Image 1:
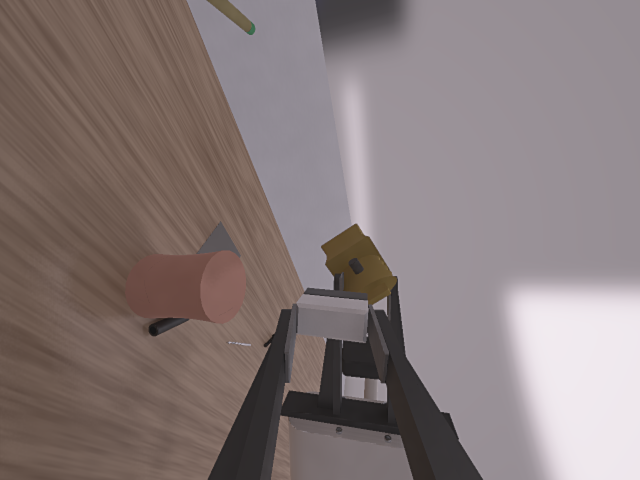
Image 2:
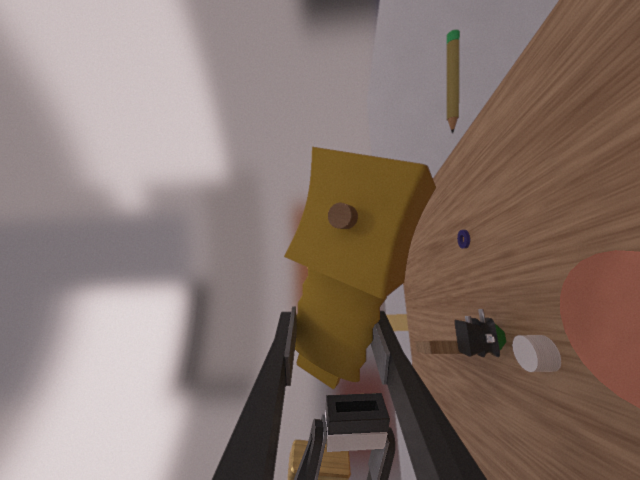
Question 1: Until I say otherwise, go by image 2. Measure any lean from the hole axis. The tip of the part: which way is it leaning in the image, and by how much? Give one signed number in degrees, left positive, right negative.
12°
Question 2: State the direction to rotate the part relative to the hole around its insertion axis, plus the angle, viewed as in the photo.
counterclockwise, 36°
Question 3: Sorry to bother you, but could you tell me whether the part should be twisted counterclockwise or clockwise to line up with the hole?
Counterclockwise
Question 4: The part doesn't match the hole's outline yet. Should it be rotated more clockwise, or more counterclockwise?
It should be rotated more counterclockwise.
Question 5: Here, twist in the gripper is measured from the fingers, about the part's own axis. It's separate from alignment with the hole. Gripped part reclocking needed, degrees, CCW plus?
+31°
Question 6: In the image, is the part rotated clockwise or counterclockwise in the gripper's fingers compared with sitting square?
clockwise
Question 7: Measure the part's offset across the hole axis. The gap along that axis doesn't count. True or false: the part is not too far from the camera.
True
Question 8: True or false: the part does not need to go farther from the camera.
False
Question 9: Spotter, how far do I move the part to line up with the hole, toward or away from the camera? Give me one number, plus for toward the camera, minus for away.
-10.2 mm
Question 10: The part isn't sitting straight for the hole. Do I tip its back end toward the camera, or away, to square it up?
Toward
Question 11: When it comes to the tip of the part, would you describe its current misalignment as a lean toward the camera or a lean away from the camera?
Toward
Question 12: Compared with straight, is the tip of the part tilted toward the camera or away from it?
The tip is tilted 14° toward the camera.
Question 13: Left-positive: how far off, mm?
19.9 mm
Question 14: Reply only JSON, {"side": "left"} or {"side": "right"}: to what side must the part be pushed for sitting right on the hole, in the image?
{"side": "right"}
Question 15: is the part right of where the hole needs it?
no
